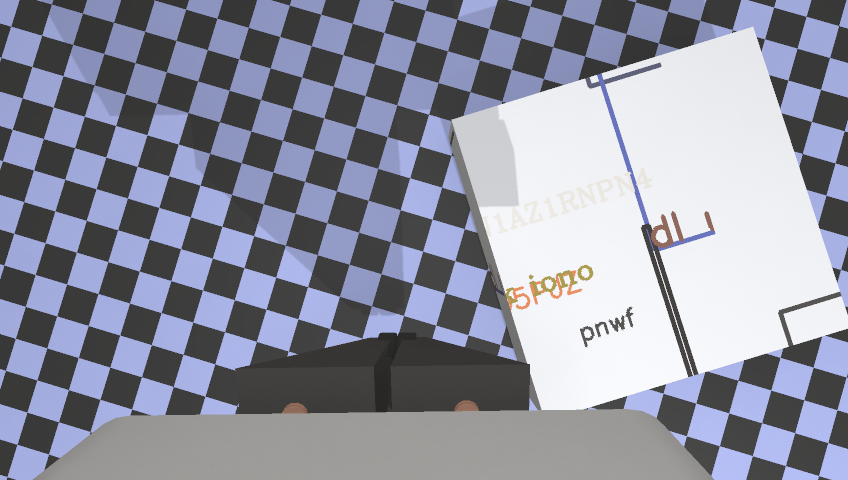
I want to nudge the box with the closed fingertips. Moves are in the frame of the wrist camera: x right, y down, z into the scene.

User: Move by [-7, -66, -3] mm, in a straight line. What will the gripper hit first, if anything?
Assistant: Nothing

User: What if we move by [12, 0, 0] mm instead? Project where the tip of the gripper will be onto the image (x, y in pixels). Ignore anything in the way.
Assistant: [438, 357]
